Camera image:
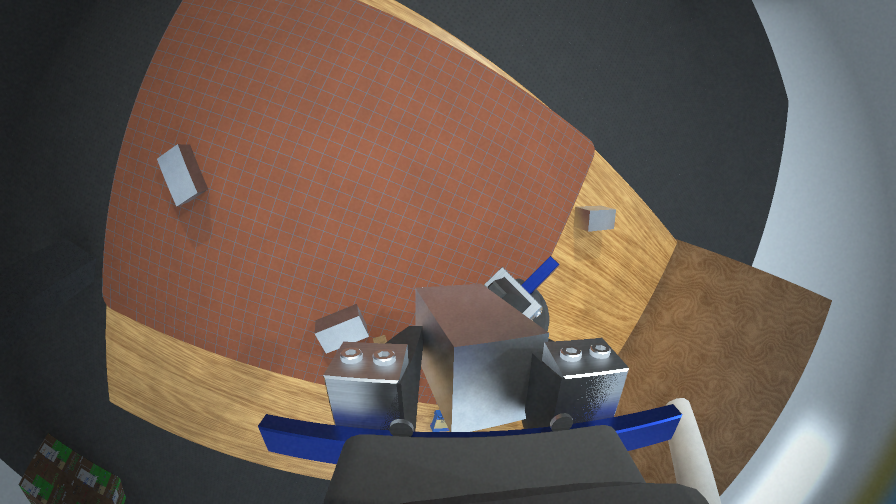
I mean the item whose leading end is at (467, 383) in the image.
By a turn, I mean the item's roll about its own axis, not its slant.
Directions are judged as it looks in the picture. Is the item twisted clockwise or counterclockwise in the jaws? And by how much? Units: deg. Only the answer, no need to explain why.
Counterclockwise, 16°
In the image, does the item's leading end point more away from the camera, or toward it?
Away
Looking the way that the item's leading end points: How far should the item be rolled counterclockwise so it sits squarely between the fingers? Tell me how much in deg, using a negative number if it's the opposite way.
-16
